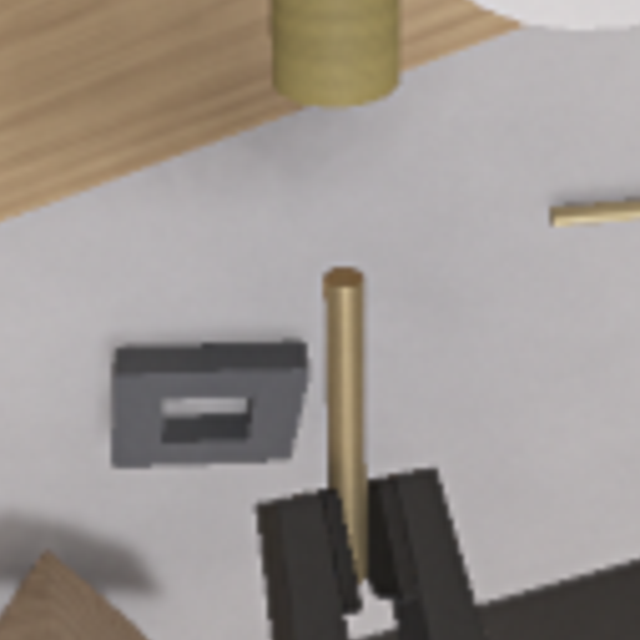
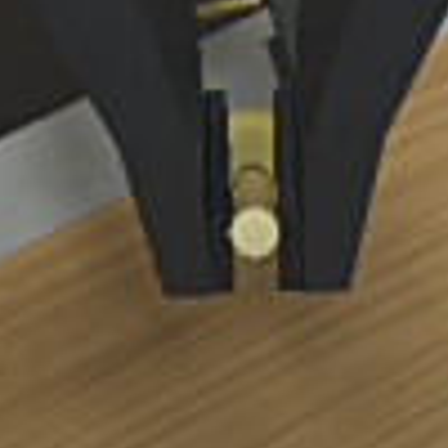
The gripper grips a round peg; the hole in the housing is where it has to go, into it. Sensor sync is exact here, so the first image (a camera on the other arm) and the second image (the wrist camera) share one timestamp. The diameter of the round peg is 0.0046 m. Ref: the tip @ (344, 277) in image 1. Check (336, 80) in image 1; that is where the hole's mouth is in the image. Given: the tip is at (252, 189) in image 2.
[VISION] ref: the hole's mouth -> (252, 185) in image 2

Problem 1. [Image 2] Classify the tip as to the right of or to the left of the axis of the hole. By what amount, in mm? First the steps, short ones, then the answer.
Tip at (252, 189), hole at (252, 185)
Gap along the axis ≈ 22.9 mm
Pushed straight in, it lands at (252, 173)
Its miss has a component of 0.6 px to the left
Scale that way ≈ 7.2 px/mm
Offset = 0.6 / 7.2 = 0.1 mm
Answer: Left, 0.1 mm

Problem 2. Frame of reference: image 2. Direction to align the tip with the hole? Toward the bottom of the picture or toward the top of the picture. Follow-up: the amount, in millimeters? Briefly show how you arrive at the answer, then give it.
Tip at (252, 189), hole at (252, 185)
Gap along the axis ≈ 22.9 mm
Pushed straight in, it lands at (252, 173)
Its miss has a component of 12.0 px toward the top of the picture
Scale that way ≈ 7.5 px/mm
Offset = 12.0 / 7.5 = 1.6 mm
Answer: Down, 1.6 mm
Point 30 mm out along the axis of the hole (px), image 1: (340, 324)
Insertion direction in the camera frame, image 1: [-0.02, -0.86, -0.50]
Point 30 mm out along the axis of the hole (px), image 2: (253, 209)
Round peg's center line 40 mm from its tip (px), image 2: (254, 229)
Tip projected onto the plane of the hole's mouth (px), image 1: (341, 86)
